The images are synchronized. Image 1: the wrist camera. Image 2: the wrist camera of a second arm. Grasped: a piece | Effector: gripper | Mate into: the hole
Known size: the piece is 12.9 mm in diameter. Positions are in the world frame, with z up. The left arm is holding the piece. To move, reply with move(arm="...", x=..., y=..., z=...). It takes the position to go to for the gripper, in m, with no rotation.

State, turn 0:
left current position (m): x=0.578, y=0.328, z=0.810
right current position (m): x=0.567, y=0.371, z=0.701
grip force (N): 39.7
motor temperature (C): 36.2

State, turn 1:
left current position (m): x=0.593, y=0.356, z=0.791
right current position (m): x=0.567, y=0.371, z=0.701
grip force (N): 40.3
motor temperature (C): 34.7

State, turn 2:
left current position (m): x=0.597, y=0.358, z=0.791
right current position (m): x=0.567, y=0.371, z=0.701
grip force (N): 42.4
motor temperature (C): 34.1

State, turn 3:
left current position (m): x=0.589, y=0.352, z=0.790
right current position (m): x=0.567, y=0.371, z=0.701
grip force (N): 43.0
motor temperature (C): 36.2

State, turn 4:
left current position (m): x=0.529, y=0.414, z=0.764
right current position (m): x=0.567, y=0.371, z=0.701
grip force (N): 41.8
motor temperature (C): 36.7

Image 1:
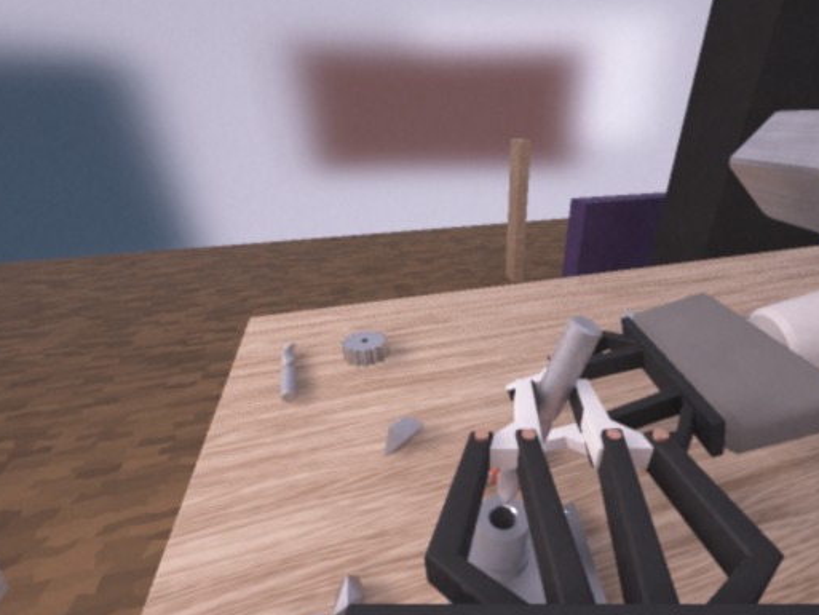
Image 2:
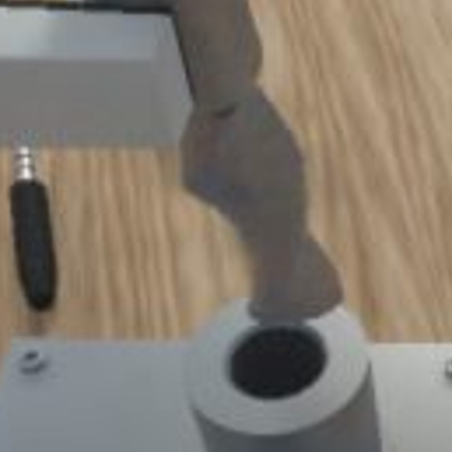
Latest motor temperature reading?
36.7 C
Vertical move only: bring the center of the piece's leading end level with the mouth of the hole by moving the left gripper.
move(arm="left", x=0.529, y=0.414, z=0.752)
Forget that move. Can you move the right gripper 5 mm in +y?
move(arm="right", x=0.567, y=0.376, z=0.701)
